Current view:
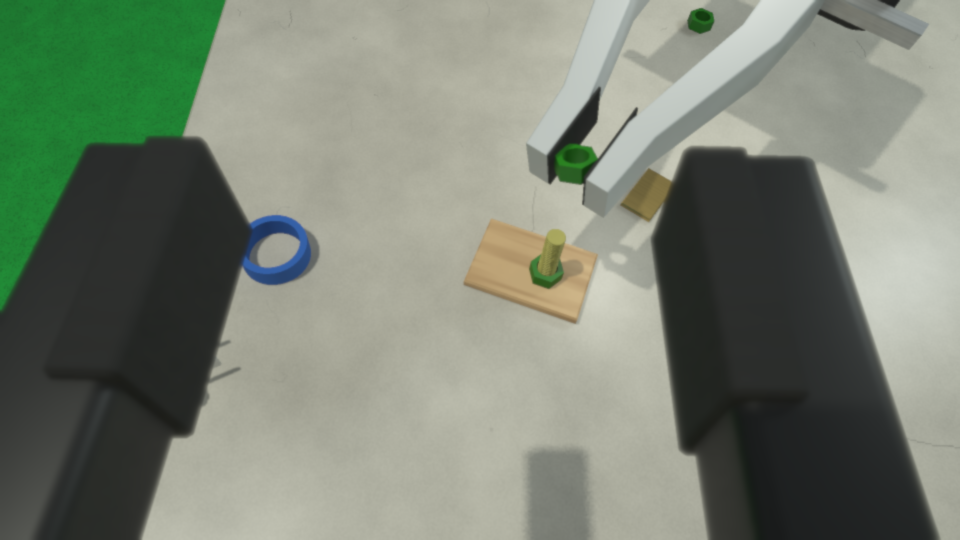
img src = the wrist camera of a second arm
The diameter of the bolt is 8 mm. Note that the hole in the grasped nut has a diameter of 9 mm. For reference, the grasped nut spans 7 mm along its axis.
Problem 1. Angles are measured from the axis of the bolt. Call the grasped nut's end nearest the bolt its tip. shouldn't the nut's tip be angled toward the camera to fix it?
no
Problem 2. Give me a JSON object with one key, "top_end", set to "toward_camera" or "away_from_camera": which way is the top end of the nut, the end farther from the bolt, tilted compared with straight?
{"top_end": "away_from_camera"}
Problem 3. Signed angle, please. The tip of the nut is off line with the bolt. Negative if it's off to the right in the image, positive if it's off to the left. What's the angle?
-13°
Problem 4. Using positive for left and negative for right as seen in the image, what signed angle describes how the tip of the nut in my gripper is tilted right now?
-13°
